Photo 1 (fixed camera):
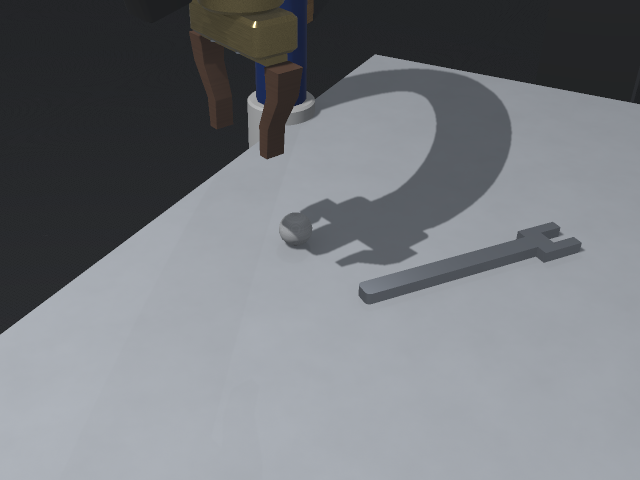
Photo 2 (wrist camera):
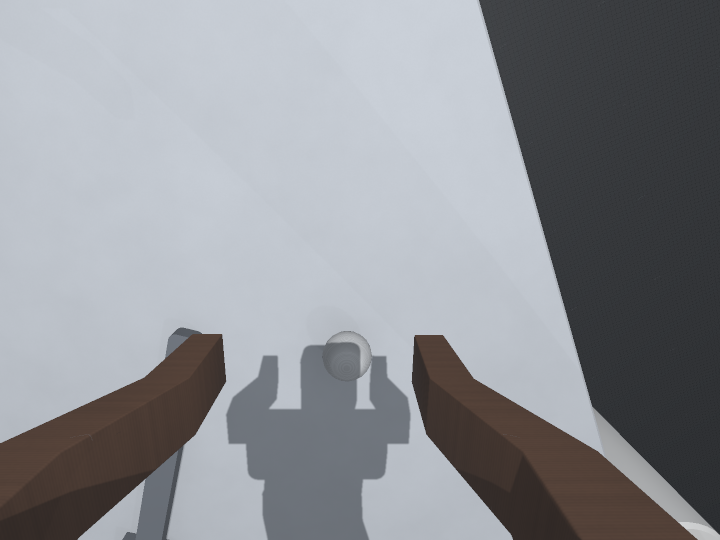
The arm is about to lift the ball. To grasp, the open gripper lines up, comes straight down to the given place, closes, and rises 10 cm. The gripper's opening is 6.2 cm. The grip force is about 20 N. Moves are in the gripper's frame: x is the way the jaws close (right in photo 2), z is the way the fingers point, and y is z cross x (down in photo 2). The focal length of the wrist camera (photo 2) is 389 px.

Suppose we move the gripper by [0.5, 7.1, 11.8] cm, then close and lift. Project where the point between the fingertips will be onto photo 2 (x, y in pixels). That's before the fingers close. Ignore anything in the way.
[342, 369]

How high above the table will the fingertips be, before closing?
1.6 cm

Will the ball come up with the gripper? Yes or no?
Yes

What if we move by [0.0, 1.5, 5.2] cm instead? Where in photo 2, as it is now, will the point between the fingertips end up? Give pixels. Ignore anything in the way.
[328, 334]

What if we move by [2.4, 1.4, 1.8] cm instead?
[385, 369]

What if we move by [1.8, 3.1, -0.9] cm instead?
[371, 456]

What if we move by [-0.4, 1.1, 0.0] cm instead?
[307, 388]
